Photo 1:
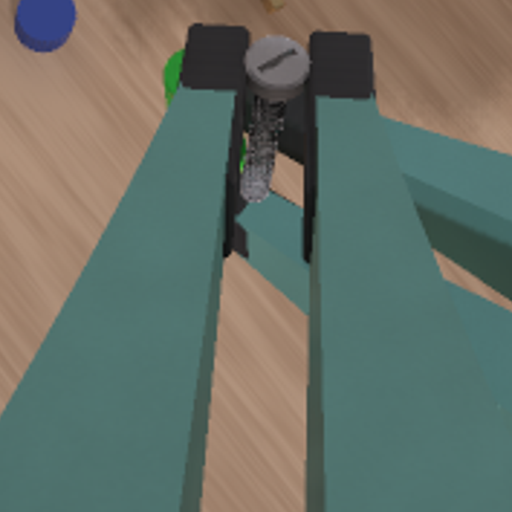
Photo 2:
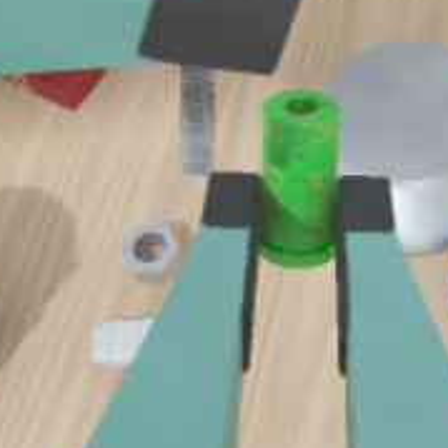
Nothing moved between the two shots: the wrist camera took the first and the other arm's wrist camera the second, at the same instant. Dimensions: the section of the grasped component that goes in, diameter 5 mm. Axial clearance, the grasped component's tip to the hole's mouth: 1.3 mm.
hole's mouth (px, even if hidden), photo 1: (198, 72)
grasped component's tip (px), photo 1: (254, 190)
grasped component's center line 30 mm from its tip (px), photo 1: (272, 90)
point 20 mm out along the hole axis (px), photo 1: (192, 3)
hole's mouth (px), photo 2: (301, 106)
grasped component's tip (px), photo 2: (197, 169)
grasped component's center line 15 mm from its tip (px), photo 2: (197, 84)
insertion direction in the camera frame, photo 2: [-0.01, 0.89, 0.46]
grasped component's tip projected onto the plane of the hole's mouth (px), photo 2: (197, 176)
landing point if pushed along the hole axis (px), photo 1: (254, 194)

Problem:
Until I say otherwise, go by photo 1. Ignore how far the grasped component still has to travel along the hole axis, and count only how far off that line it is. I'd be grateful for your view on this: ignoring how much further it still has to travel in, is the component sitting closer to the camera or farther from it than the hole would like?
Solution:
closer

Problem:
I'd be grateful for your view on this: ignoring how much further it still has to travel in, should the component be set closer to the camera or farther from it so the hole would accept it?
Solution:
farther

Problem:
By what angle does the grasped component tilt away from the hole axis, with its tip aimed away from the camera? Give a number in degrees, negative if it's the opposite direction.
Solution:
2

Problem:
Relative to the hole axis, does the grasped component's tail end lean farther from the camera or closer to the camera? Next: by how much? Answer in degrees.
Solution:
closer, 2°

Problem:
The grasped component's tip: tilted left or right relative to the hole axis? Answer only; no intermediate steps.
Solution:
left

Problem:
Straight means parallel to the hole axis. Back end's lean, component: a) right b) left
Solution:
a
